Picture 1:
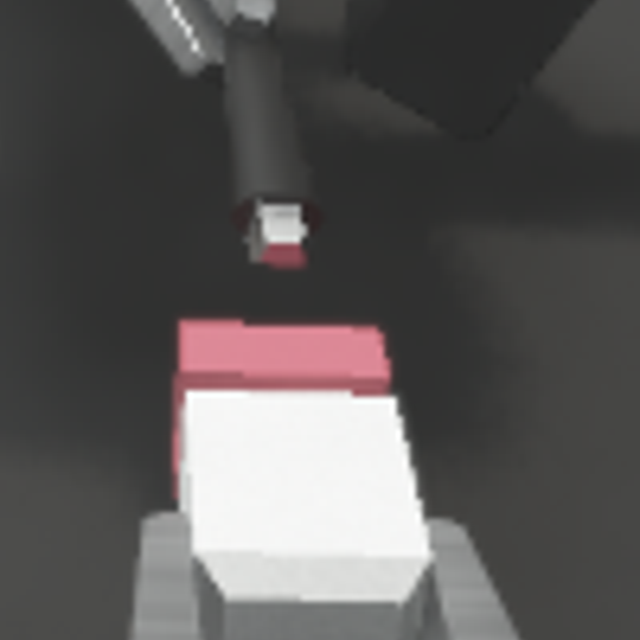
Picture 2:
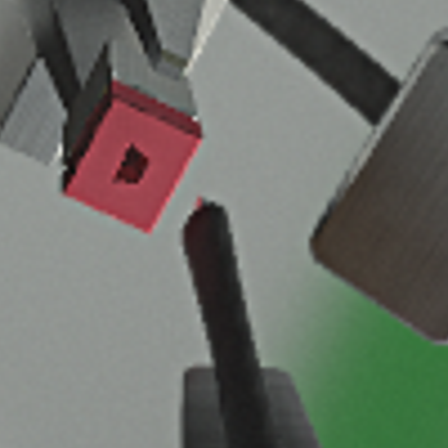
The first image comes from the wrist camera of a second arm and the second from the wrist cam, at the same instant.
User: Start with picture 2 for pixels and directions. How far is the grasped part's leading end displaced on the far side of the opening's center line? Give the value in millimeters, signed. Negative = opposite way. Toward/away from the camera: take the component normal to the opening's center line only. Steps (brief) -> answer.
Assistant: Picture 2: tip at (200, 211), opening at (132, 166)
Picture 1: tip at (283, 253), opening at (273, 386)
Let g be the gap along the axis, d the offset away from picture 2's camera, and s the offset to the right in picture 2
s ≈ 7.8 mm
In picture 2 it looks 6.3 mm out along the axis: 0.45 g + 0.89 d - 0.05 s = 6.3
In picture 1 it looks 10.1 mm out along the axis: 0.7 g + 0.52 d + 0.5 s = 10.1
Solving: g = 5.2 mm, d = 4.9 mm
So: 4.9
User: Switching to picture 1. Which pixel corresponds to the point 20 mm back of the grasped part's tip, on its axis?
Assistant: (260, 113)
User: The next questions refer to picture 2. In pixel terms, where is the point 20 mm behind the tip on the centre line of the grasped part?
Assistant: (221, 302)
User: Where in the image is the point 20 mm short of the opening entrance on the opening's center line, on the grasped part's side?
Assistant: (141, 247)
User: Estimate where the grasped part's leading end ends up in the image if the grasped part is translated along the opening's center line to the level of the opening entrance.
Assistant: (196, 191)
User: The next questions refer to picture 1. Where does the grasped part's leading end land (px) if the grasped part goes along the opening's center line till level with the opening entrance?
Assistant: (290, 298)
